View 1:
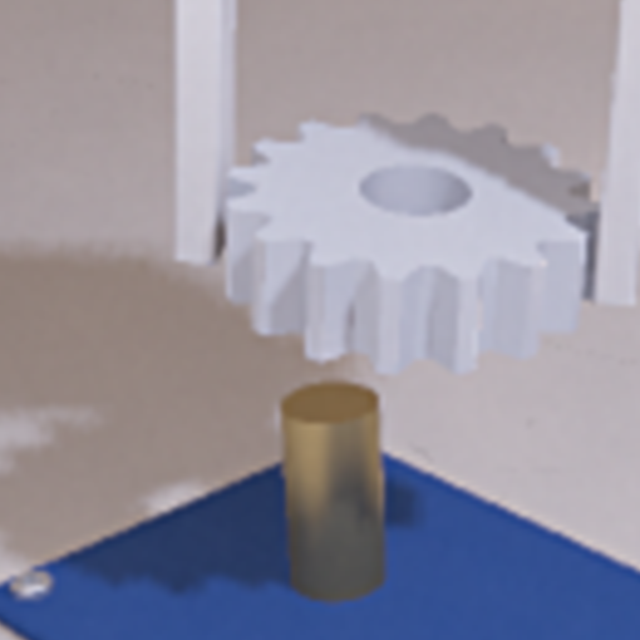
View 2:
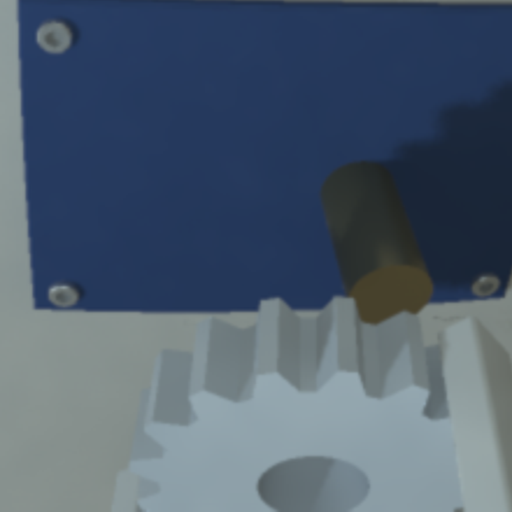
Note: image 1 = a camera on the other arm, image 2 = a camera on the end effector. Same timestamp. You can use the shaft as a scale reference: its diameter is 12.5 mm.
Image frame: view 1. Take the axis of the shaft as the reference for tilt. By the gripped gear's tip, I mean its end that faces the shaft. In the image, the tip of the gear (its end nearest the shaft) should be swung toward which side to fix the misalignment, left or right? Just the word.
right
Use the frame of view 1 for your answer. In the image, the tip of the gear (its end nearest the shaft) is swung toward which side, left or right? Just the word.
left
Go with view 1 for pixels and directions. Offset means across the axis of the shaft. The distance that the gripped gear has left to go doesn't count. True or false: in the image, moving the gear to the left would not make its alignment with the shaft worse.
True
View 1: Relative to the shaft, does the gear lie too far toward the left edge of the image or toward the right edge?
It lies too far toward the right edge.
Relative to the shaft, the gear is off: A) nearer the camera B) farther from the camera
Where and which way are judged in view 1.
A
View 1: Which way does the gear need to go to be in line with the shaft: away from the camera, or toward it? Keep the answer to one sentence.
It needs to go away from the camera.
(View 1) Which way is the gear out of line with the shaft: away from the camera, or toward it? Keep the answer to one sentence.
It is out of line toward the camera.
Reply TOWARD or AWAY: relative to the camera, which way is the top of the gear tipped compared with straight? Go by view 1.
TOWARD
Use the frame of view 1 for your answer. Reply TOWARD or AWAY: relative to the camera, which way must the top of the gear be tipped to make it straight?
AWAY
